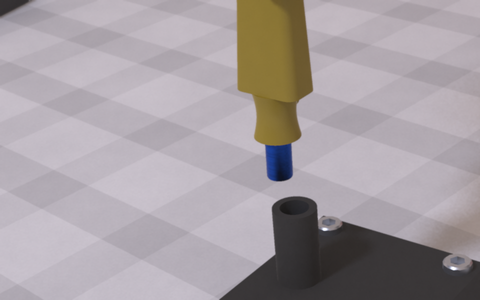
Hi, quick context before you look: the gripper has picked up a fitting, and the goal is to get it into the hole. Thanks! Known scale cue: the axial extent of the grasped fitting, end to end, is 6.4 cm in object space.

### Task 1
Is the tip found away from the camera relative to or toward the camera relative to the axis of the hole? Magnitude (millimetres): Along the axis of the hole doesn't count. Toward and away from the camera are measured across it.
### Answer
away, 4.2 mm
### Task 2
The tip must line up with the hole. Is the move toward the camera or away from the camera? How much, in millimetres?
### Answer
toward, 4.2 mm
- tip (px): [280, 175]
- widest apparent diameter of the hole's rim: 30 px
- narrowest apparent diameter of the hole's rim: 15 px
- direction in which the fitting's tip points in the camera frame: [0.07, 0.90, 0.44]
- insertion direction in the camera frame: [0.08, 0.89, 0.45]
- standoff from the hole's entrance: 5.5 mm
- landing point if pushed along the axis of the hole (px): [281, 198]
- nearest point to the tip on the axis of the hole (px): [292, 184]
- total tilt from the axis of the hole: 1°
